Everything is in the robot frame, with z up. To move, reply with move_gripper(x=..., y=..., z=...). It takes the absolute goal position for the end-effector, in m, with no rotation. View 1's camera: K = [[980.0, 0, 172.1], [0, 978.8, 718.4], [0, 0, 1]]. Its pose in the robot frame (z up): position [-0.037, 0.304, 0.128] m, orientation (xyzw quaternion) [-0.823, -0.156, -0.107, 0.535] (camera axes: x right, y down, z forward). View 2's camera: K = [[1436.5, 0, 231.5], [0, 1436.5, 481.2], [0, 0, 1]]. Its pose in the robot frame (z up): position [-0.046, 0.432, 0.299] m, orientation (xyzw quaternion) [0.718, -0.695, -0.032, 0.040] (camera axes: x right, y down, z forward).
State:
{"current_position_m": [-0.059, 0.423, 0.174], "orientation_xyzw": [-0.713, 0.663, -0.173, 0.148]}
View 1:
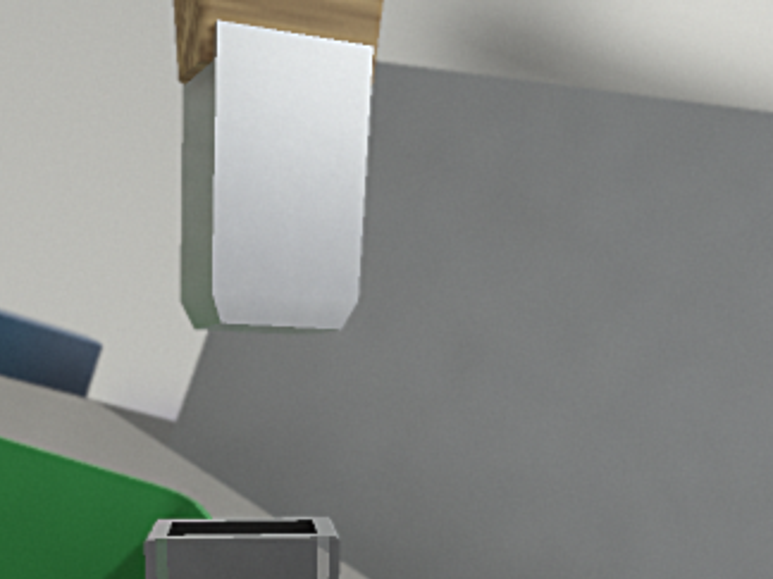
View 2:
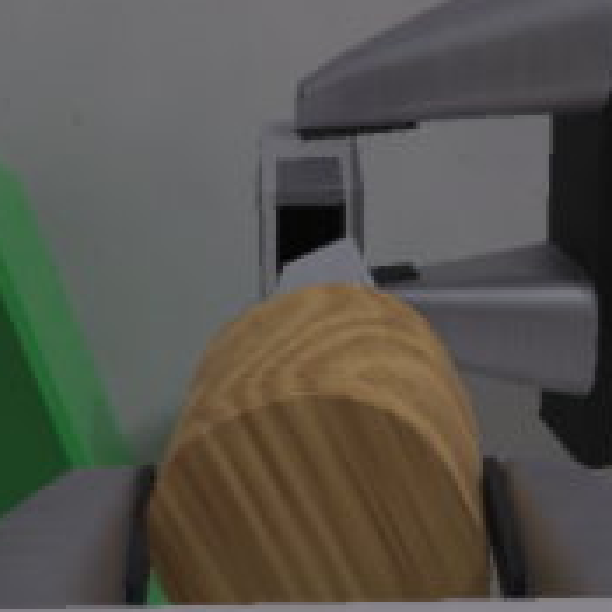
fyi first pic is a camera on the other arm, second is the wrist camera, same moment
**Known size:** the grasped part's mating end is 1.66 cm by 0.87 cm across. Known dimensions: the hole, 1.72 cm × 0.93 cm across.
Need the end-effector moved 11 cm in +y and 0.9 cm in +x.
move_gripper(x=-0.050, y=0.533, z=0.174)
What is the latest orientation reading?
[-0.713, 0.663, -0.173, 0.148]
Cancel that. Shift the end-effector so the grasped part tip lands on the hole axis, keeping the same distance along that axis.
move_gripper(x=-0.062, y=0.427, z=0.173)
